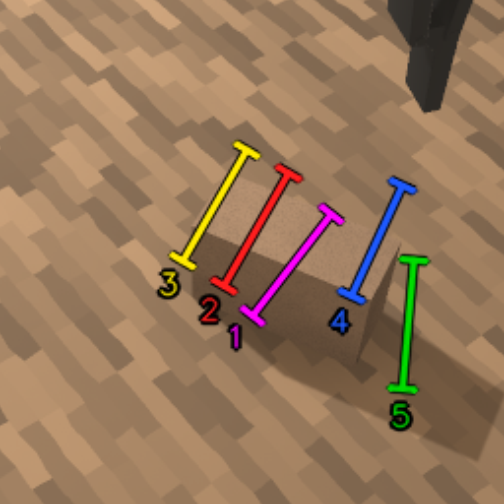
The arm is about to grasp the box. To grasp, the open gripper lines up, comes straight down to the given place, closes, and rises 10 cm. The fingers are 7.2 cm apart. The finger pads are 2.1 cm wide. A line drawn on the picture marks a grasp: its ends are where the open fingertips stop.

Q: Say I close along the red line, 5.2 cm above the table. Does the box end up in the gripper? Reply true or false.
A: true
